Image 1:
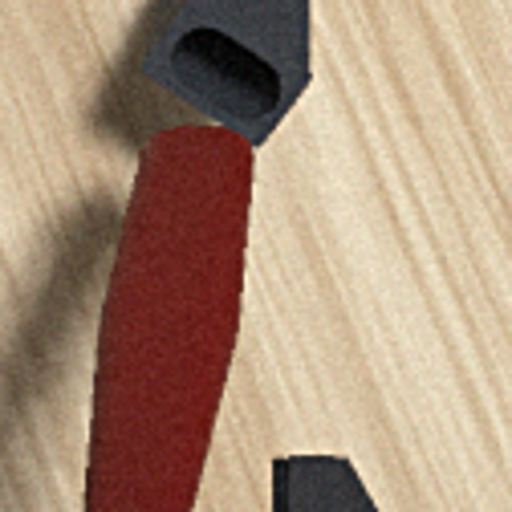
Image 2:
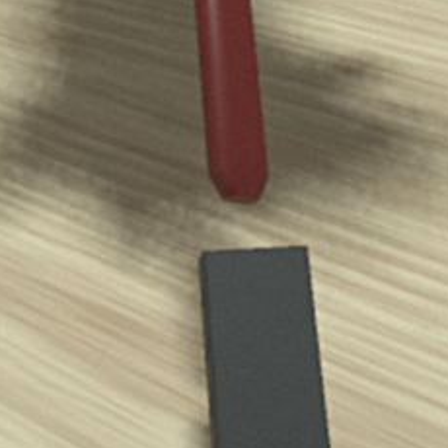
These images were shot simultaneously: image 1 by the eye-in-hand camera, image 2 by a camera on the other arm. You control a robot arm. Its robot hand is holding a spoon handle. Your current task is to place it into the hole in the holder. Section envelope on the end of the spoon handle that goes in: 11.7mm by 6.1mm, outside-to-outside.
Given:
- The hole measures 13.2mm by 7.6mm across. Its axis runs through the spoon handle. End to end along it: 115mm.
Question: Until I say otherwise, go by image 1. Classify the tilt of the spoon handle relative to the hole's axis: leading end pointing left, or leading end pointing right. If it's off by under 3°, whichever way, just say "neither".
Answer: neither

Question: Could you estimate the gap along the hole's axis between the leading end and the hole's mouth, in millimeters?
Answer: 9.8 mm

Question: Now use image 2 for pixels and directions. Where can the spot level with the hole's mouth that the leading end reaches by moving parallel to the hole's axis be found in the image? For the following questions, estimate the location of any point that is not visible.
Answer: (246, 260)

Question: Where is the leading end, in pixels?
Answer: (241, 200)

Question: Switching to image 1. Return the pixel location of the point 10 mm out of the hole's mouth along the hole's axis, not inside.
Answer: (222, 108)

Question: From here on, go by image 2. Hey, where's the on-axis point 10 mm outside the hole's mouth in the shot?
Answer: (245, 192)

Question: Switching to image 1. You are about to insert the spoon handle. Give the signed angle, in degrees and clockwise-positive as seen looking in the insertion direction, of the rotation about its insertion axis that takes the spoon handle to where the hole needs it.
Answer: +36°

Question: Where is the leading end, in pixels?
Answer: (200, 141)

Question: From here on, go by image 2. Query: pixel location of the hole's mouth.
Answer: (251, 254)

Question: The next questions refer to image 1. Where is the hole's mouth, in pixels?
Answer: (226, 73)

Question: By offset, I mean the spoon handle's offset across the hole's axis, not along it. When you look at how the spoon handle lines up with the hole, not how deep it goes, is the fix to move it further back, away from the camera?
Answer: No

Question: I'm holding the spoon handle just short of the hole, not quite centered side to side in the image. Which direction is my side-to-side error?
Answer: Leftward.

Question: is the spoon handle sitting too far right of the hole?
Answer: no

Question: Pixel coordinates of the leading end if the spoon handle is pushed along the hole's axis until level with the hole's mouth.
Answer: (206, 105)

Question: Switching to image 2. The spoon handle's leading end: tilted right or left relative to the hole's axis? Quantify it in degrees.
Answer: 0°
